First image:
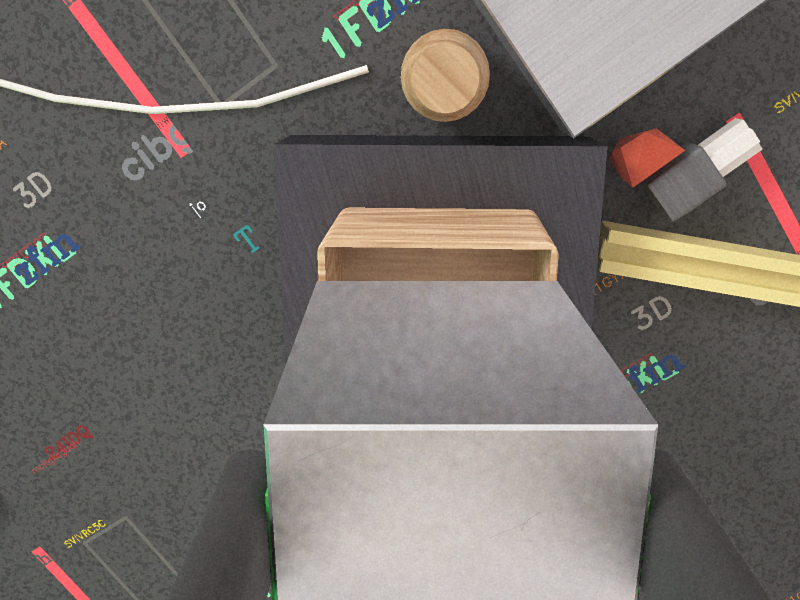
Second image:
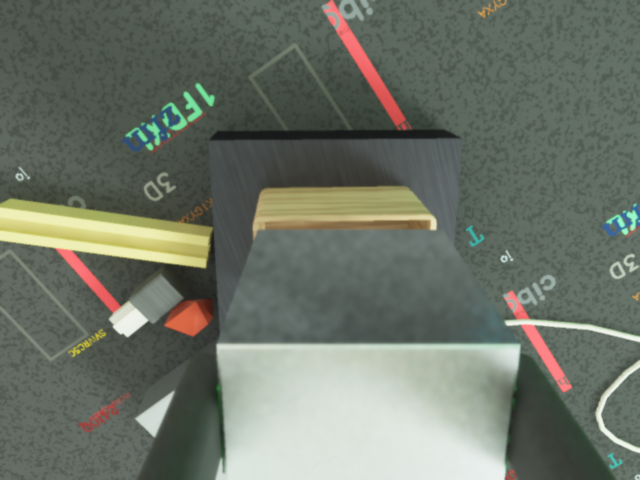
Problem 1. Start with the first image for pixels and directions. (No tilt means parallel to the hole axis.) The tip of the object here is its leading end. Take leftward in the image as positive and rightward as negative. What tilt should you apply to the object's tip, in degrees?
-2.9°
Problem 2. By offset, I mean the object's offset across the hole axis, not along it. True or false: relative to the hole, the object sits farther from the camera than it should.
True
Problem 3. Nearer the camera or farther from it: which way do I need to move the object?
Nearer the camera.
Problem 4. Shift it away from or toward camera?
Toward
